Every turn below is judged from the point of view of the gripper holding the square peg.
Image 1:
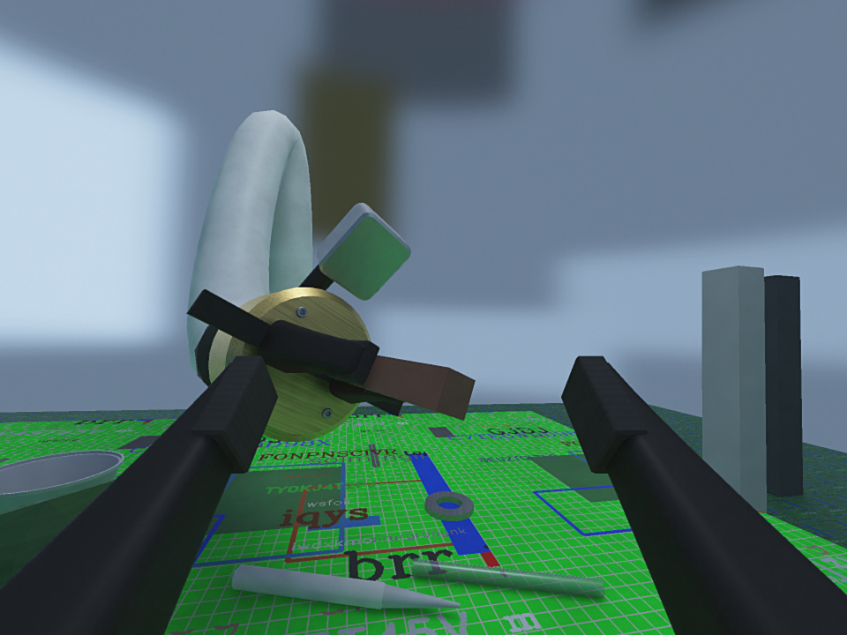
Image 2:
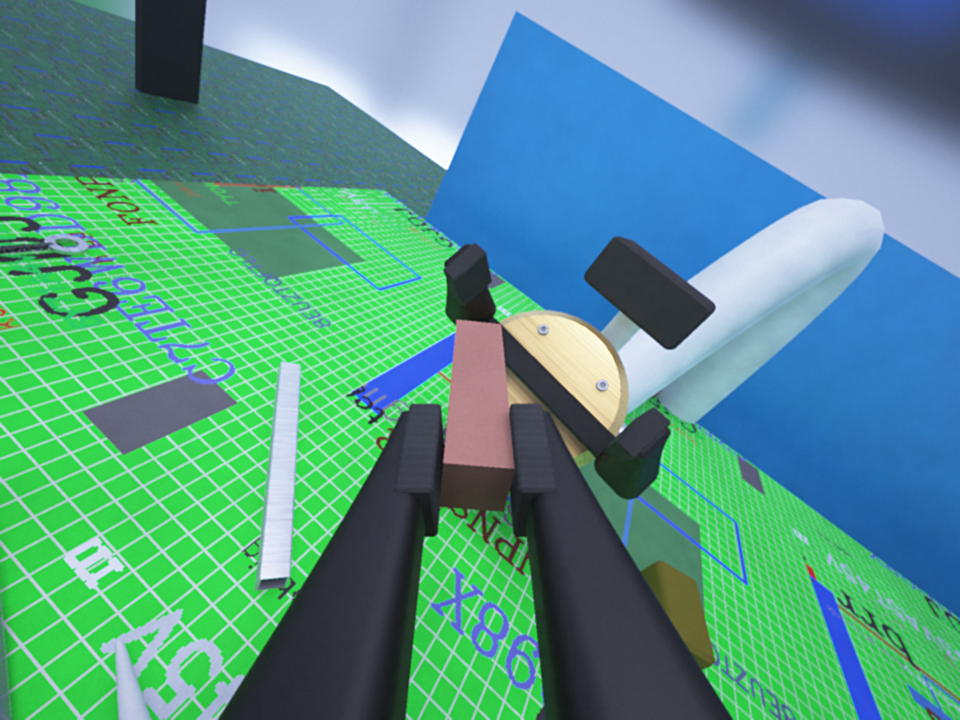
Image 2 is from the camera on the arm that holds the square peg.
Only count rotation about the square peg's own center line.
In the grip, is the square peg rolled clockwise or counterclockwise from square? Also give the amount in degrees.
clockwise, 6.6°
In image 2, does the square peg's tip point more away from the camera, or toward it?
away
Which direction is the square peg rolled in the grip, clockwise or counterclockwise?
clockwise
